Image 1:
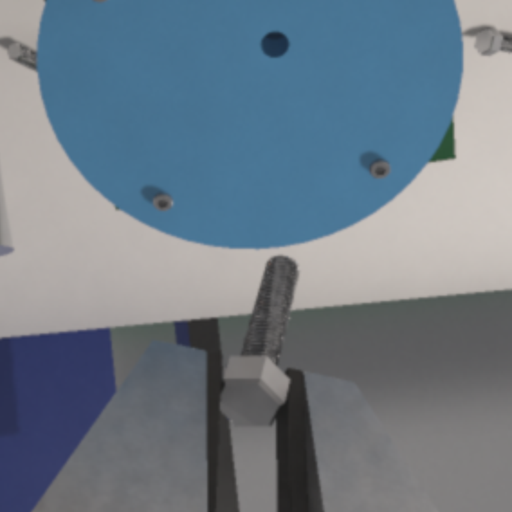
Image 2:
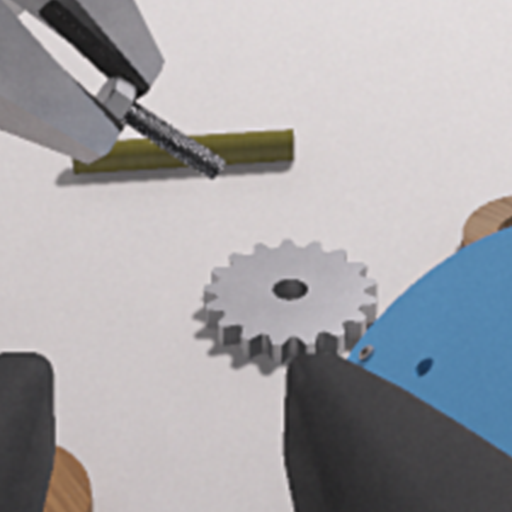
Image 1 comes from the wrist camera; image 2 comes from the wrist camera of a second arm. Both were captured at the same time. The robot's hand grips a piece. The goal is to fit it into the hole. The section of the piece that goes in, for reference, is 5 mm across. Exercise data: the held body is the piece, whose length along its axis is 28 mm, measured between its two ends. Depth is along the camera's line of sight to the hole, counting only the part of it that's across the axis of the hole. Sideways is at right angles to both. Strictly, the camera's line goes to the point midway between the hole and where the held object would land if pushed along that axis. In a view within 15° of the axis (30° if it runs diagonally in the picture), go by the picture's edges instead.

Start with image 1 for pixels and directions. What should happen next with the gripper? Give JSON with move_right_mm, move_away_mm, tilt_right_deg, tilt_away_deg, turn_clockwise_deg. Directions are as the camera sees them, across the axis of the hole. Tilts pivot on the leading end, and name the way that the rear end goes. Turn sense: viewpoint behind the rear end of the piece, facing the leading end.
{"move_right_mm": -0.5, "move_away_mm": -0.7, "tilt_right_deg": 10, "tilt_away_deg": 4, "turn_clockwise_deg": 0}
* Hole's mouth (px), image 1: (274, 44)
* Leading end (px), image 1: (282, 268)
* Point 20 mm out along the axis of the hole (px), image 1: (275, 99)
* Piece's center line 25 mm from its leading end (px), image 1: (251, 389)
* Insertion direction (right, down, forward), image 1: [0.03, -0.68, 0.74]
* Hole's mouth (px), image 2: (423, 367)
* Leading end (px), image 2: (216, 170)
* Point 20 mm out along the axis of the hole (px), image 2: (363, 311)
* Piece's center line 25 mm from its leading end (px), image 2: (114, 102)
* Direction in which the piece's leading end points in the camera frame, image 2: [0.76, 0.46, 0.46]
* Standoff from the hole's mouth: 64.8 mm
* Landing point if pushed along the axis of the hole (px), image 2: (426, 364)
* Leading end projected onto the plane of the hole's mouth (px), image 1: (277, 47)

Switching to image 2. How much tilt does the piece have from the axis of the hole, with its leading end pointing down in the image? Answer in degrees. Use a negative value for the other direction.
-9
